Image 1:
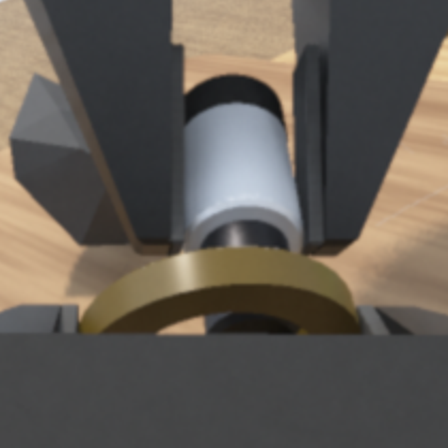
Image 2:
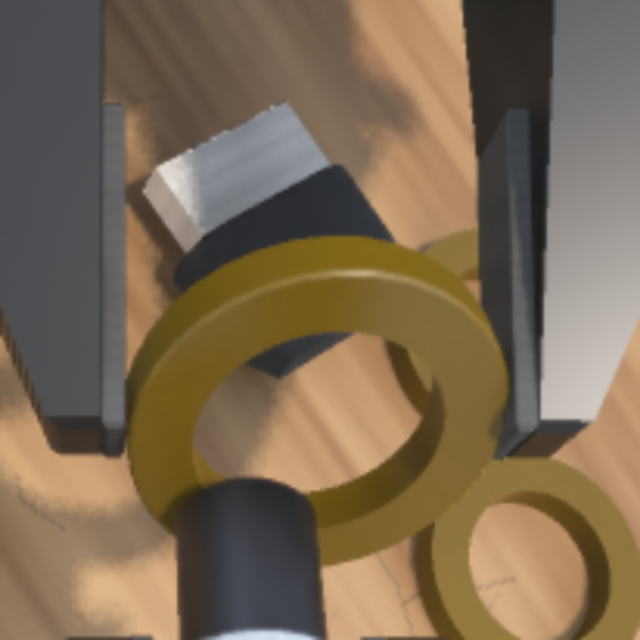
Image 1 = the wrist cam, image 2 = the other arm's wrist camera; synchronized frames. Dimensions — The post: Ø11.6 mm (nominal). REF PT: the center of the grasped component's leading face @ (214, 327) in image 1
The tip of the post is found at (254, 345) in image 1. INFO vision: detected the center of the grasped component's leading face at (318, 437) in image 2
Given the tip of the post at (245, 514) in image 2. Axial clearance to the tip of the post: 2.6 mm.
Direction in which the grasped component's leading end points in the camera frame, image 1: [-0.08, -0.83, 0.56]
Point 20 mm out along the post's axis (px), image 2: (234, 339)
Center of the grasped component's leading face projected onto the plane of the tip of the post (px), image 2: (321, 463)
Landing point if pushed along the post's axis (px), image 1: (212, 309)
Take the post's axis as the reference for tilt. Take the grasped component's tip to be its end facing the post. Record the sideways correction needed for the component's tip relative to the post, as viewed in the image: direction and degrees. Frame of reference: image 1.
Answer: Right, 4°
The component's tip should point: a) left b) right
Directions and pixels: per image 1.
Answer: b
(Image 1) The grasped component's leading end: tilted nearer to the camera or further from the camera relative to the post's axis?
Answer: Nearer
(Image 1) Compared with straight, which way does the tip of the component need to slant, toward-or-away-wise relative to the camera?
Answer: Away from the camera
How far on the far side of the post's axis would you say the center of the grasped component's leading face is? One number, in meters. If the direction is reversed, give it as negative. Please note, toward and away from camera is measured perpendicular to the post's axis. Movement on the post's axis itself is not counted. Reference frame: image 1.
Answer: -0.007
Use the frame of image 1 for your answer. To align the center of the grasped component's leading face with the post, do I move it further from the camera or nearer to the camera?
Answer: Further
